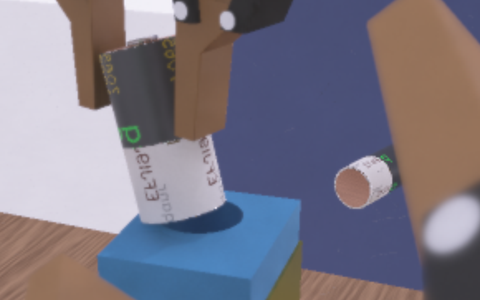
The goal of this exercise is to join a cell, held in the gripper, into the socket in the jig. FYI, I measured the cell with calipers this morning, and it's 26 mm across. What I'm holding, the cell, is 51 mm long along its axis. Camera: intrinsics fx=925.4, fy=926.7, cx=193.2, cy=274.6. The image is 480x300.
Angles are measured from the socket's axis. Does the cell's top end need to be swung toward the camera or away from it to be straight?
The top end needs to be swung toward the camera.

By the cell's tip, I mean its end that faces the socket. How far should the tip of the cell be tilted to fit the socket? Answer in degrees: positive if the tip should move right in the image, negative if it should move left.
-12°

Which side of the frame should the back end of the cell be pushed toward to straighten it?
Right

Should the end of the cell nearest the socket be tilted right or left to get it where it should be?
left

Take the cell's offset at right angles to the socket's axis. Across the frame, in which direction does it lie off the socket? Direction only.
left

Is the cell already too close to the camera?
Yes

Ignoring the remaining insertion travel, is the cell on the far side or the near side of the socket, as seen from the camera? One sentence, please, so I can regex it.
It is on the near side.

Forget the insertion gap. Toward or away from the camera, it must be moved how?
Away from the camera
